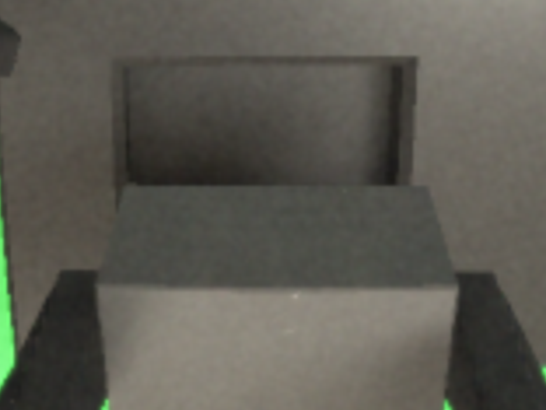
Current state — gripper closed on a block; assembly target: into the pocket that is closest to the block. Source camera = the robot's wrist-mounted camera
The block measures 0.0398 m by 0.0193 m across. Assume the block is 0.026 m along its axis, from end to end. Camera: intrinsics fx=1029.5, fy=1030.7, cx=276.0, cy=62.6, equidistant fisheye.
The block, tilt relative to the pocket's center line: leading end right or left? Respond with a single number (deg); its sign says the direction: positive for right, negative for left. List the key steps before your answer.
Leading end at (276, 248)
20 mm back along its center line: (276, 331)
If it were straight, that would be at (289, 319)
The difference has a component of 14.9 px left
At about 8.53 px/mm, that's 14.9 / 8.53 = 1.7 mm
Its tail end leans asin(1.7 / 20) = 5° that way, so its leading end points right
Answer: 5
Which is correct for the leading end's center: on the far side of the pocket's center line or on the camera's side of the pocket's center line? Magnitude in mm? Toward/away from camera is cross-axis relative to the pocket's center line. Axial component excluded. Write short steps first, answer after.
Leading end at (276, 248), pocket at (264, 143)
Gap along the axis ≈ 34.1 mm
Pushed straight in, it lands at (260, 163)
Its miss has a component of 19.0 px away from the camera
Scale that way ≈ 5.7 px/mm
Offset = 19.0 / 5.7 = 3.3 mm
Answer: 3.3 mm to the far side
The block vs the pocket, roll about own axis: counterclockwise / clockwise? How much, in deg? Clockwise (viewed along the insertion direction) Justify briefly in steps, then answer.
Across its leading end, its midline runs from (129, 247) to (423, 248)
Matched to the pocket, that would run from (129, 246) to (422, 249)
So it's rolled about 1° counterclockwise
Answer: 1° counterclockwise
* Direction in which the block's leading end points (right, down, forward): [0.00, -0.33, 0.95]
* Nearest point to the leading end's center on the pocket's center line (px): (281, 225)
